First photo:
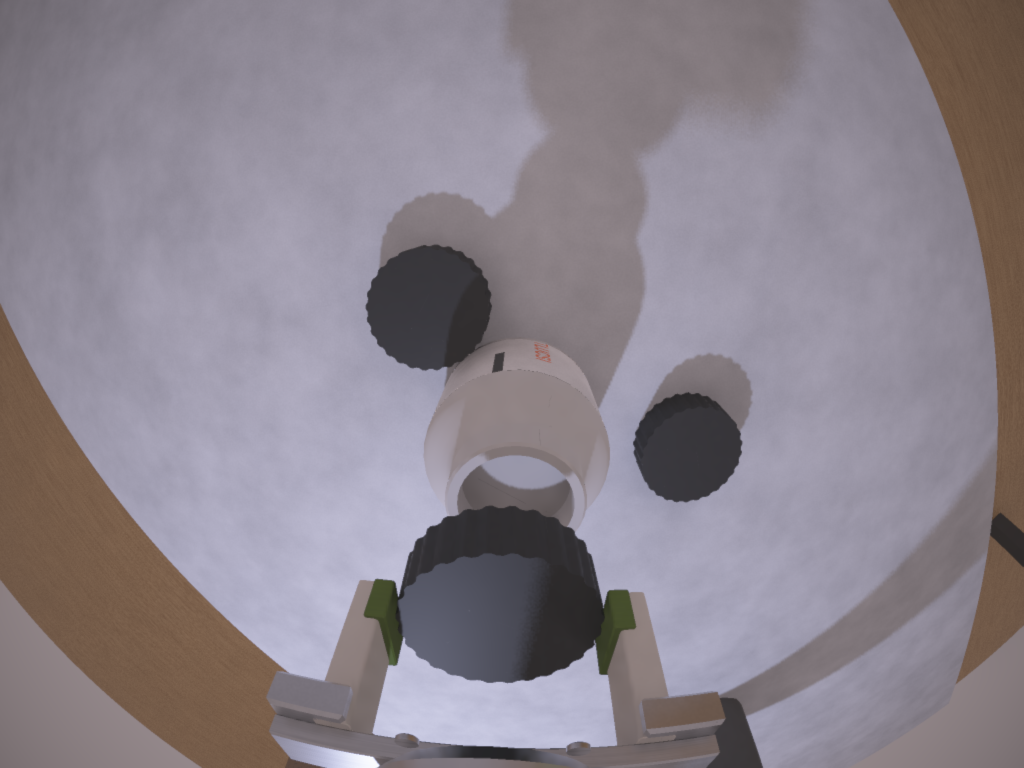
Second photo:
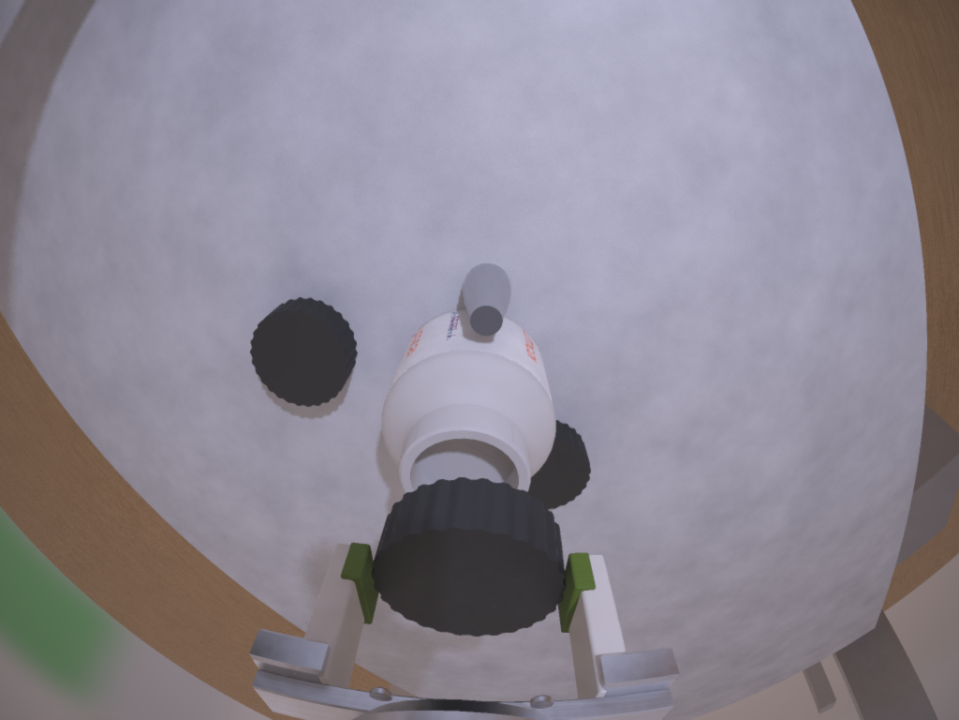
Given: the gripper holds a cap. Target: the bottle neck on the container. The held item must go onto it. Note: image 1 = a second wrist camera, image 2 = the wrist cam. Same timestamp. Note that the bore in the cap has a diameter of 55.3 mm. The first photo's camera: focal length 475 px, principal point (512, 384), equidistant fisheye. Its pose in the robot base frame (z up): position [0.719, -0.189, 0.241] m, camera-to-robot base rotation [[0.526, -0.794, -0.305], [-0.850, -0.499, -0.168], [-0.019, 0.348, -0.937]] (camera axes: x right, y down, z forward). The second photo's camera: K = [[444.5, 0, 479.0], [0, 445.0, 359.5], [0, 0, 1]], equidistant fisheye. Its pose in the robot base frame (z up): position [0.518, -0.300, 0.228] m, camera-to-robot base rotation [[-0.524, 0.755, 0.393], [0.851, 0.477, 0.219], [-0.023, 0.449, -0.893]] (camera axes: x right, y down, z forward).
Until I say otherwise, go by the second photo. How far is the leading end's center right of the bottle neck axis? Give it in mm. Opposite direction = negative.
4.3
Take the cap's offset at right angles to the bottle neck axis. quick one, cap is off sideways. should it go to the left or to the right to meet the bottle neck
to the left
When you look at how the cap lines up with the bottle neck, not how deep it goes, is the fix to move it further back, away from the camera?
Yes
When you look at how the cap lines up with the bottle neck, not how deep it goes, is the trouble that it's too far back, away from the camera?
No
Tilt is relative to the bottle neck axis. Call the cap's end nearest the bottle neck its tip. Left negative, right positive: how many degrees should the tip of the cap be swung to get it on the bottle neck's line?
-2°
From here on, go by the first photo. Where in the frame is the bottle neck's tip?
(515, 506)
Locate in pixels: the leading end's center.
(500, 580)
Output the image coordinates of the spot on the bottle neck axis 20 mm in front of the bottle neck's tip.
(515, 539)
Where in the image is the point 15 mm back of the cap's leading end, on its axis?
(500, 614)
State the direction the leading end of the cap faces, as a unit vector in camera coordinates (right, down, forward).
[-0.02, -0.36, 0.93]
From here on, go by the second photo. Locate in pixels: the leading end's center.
(472, 542)
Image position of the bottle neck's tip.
(464, 481)
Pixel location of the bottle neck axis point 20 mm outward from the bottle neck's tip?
(461, 516)
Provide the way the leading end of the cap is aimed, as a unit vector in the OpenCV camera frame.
[0.06, -0.44, 0.90]
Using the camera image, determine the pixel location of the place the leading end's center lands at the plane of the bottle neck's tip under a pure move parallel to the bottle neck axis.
(475, 474)
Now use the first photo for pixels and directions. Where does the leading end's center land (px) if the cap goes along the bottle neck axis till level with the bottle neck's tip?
(503, 515)
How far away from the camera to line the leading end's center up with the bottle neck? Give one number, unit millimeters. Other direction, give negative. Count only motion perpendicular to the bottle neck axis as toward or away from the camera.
-4.4
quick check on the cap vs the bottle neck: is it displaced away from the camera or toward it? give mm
away from the camera, 4.4 mm
